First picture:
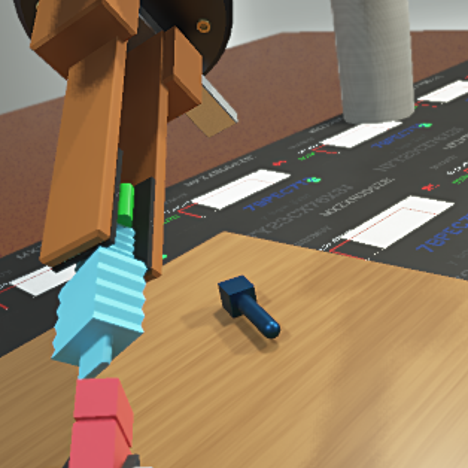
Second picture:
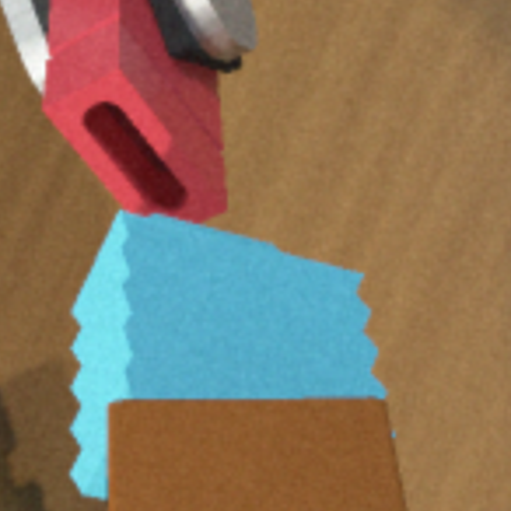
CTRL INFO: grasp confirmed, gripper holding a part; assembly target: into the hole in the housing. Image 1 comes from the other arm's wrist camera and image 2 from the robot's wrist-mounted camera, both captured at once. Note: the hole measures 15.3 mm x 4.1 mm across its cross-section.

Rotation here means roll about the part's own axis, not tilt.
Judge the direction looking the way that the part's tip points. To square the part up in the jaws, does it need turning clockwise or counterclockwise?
Counterclockwise
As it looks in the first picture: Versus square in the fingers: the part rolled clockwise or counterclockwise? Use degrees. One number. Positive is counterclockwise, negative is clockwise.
19
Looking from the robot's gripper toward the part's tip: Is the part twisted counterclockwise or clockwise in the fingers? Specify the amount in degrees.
Clockwise, 19°
